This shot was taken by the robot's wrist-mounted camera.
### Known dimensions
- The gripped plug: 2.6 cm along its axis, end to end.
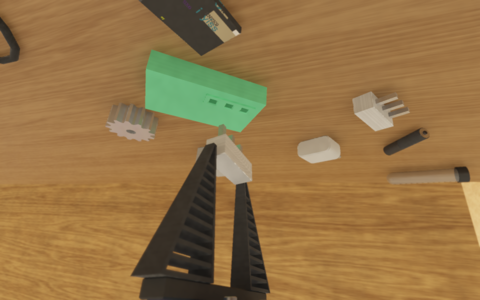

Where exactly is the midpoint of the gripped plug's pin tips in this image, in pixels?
(231, 136)
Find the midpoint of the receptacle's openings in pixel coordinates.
(228, 106)
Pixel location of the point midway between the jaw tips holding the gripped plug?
(227, 162)
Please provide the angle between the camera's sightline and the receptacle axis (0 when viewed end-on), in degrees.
58 degrees
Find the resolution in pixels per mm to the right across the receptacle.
1.4
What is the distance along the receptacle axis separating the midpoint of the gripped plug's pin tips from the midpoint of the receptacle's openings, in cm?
2.42 cm
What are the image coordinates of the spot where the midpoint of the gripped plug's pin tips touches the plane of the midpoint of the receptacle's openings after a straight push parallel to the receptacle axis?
(234, 106)
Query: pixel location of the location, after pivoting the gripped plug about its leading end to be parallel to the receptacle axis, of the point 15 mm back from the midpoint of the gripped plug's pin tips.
(229, 157)
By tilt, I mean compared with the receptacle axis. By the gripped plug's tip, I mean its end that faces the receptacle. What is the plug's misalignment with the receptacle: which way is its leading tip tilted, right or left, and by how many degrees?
Left, 3 degrees
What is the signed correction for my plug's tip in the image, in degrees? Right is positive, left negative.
3°
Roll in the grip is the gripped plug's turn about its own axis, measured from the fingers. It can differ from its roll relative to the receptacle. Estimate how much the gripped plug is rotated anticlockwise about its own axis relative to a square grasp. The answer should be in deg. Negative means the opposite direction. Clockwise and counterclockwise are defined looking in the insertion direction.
+1
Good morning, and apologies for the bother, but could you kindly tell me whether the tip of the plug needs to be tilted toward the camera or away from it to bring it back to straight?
Toward
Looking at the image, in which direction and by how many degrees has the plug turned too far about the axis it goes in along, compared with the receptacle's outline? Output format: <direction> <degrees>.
clockwise 42
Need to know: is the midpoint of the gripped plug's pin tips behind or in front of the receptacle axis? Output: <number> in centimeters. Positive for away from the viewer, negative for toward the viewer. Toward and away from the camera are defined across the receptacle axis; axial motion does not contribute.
-0.14
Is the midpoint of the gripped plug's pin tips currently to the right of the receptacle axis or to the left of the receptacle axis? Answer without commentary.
right
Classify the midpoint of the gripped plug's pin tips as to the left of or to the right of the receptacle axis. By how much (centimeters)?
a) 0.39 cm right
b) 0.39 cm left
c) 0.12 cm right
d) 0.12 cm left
a
